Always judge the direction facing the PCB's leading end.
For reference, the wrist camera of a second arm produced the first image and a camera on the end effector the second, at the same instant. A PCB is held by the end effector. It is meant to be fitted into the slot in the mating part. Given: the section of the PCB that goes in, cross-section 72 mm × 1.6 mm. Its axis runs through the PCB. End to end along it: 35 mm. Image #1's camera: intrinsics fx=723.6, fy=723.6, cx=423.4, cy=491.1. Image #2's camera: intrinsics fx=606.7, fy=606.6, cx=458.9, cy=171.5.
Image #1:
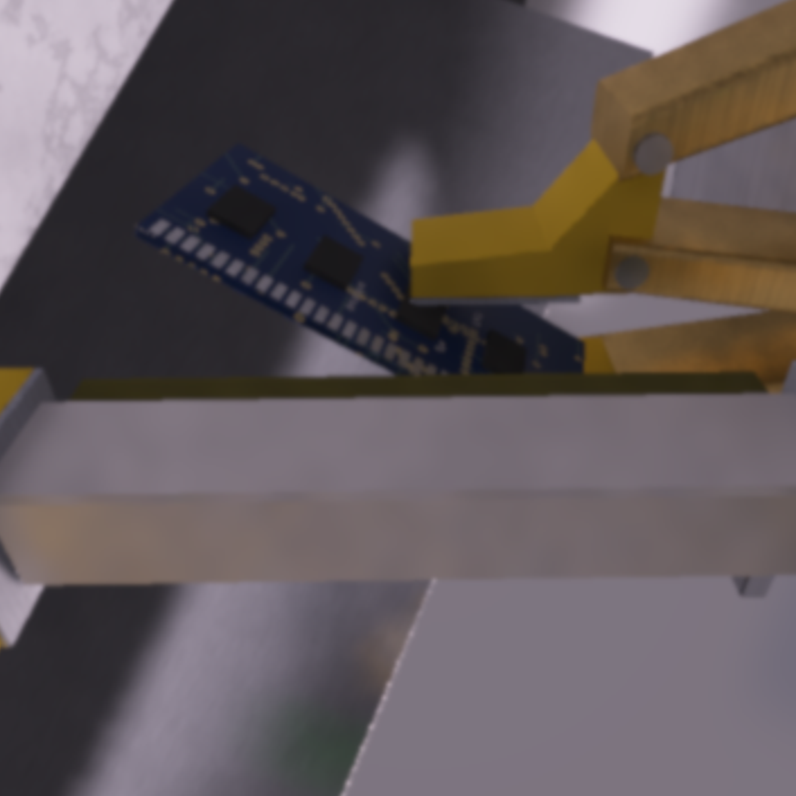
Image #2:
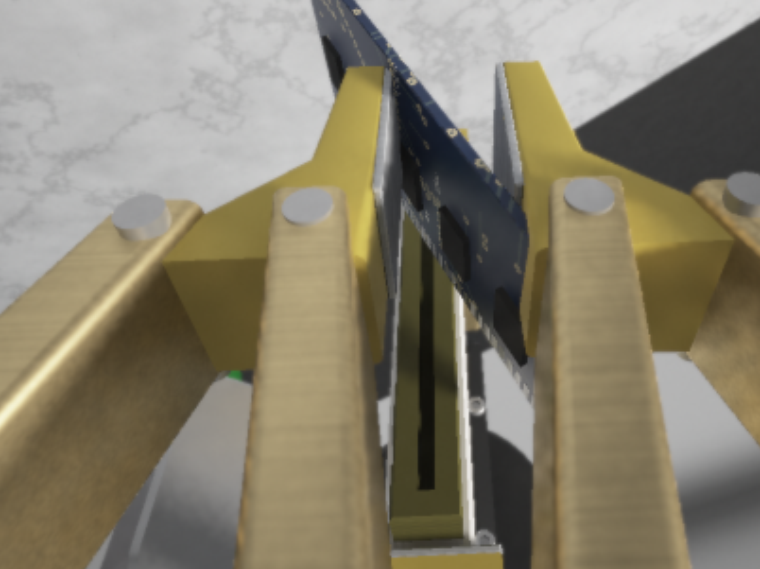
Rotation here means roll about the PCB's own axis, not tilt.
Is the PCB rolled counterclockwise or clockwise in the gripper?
clockwise
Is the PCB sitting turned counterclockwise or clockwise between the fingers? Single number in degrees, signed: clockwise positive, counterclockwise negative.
28
